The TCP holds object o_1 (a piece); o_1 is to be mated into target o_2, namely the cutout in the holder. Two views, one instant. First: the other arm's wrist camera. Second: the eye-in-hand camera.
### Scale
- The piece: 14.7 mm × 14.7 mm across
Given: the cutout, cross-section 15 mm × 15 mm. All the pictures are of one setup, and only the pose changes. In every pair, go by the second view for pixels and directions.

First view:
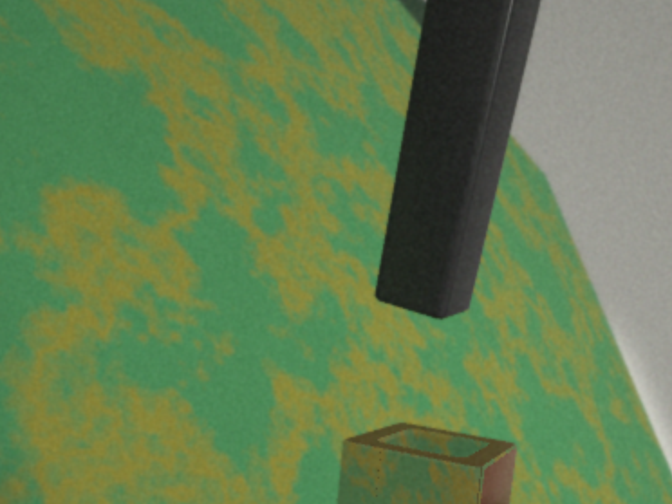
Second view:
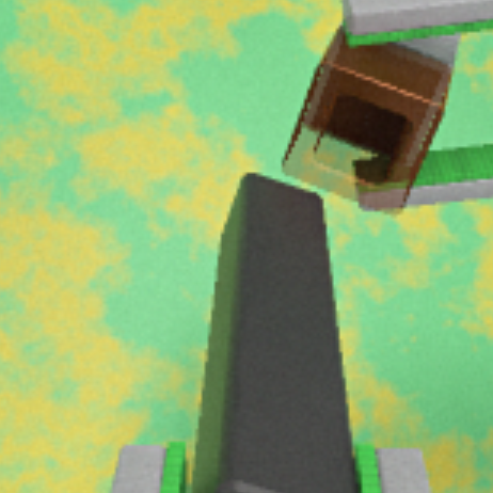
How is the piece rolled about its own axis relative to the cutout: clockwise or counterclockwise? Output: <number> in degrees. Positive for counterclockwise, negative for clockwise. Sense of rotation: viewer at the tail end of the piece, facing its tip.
-0.7
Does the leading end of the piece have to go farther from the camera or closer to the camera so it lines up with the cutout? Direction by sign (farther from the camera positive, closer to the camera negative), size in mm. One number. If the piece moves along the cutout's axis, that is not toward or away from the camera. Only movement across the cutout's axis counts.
-9
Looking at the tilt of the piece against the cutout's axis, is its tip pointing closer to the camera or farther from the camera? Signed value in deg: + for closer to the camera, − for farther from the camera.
-10.3
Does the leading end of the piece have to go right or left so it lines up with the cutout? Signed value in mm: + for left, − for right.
-9
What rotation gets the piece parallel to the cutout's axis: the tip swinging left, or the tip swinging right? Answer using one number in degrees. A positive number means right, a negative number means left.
9.3
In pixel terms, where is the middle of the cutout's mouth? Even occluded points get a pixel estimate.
(359, 141)

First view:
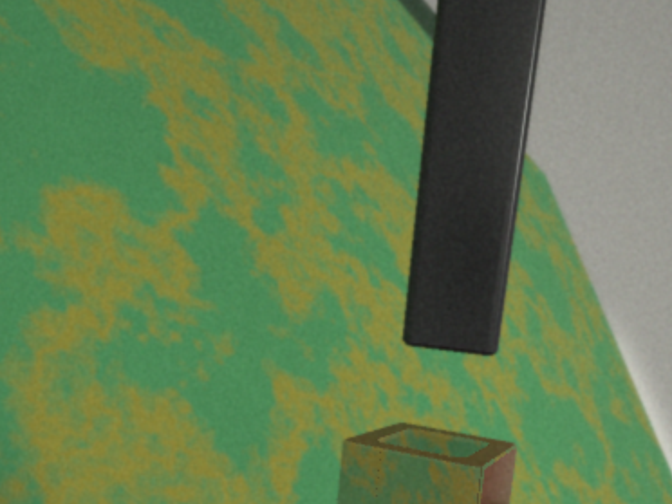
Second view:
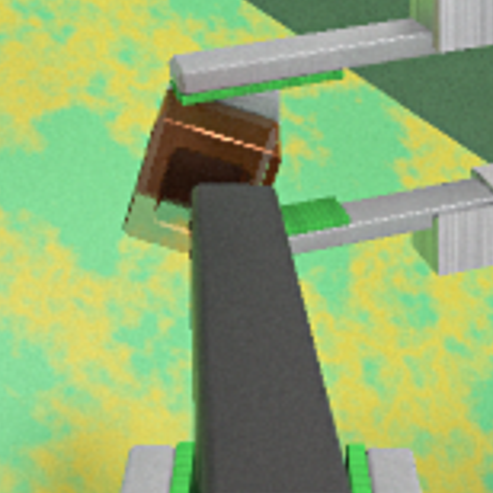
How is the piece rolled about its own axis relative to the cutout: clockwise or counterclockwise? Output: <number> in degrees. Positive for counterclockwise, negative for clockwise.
15.6
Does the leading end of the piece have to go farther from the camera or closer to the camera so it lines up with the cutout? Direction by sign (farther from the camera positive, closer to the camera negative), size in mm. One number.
2
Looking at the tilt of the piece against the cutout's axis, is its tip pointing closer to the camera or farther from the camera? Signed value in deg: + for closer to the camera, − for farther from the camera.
-1.1
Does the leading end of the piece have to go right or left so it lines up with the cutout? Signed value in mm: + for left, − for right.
6
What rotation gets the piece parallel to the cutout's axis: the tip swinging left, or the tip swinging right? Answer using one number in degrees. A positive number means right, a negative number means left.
4.4
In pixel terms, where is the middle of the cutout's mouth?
(201, 195)

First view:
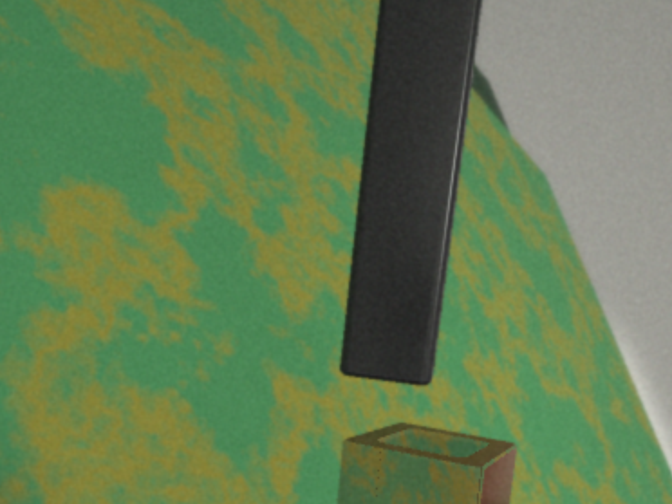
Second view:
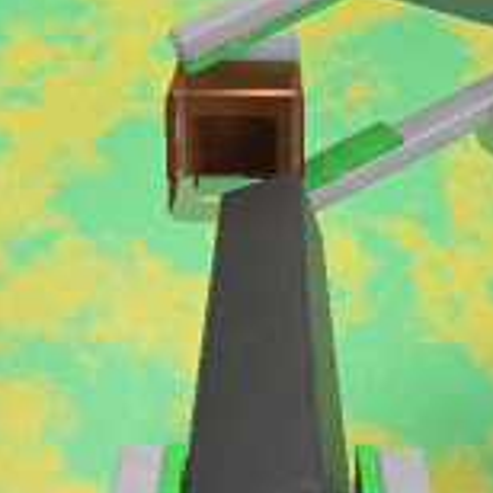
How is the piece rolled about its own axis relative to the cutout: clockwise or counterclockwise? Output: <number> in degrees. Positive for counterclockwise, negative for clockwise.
19.4
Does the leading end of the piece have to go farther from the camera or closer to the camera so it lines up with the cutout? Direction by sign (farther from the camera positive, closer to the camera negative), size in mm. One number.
-7
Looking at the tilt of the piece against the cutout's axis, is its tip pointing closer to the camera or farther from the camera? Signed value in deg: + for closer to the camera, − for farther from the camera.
-1.2
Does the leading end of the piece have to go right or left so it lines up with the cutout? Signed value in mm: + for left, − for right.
7
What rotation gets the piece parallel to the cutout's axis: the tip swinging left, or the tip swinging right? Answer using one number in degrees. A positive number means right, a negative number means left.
-0.1
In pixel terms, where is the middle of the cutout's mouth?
(234, 159)
